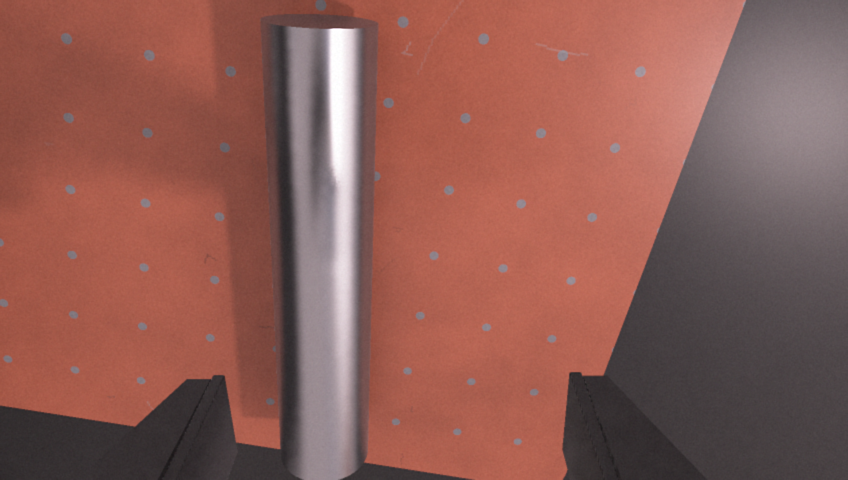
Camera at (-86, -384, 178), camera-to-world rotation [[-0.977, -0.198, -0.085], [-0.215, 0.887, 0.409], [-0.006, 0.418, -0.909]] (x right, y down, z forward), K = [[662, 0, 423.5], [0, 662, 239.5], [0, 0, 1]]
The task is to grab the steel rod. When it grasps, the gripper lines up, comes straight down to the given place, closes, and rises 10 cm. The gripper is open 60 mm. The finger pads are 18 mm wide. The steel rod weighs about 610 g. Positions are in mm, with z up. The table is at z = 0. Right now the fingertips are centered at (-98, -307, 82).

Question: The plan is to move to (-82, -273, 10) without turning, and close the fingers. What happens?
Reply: It's held firmly, and lifts cleanly.

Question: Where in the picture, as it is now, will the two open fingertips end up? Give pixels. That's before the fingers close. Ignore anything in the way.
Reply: (231, 333) and (432, 331)

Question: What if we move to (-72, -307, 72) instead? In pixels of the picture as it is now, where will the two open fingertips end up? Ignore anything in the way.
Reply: (111, 355) and (425, 352)

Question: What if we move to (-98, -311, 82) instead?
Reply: (234, 398) and (571, 395)

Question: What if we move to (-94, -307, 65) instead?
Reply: (237, 355) and (532, 352)
